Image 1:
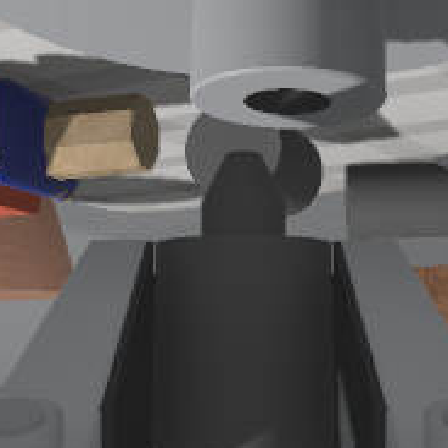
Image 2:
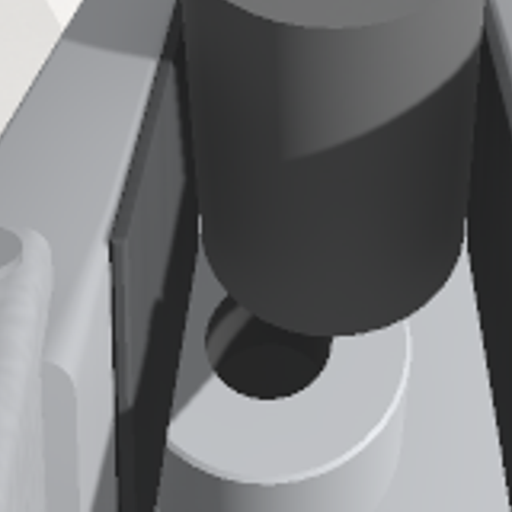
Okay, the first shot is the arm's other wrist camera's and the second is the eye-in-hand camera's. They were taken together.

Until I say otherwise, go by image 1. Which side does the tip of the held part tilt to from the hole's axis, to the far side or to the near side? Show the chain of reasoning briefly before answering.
If it were straight, the held part would be seen about 76° from end-on
It's seen about 79° from end-on
Its rear end leans 79 - 76 = 3° to the far side, so its tip points to the near side
Final answer: near side
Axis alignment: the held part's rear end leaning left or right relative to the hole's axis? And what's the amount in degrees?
right, 1°
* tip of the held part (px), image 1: (243, 154)
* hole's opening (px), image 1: (287, 102)
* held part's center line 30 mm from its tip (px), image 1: (243, 419)
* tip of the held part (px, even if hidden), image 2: (332, 298)
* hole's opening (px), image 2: (268, 338)
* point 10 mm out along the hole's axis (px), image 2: (268, 273)
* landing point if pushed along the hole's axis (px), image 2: (330, 341)
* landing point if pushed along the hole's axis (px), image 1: (244, 100)
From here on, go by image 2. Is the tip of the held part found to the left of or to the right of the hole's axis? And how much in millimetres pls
right, 5.2 mm
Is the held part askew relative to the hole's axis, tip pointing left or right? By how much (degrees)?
right, 1°
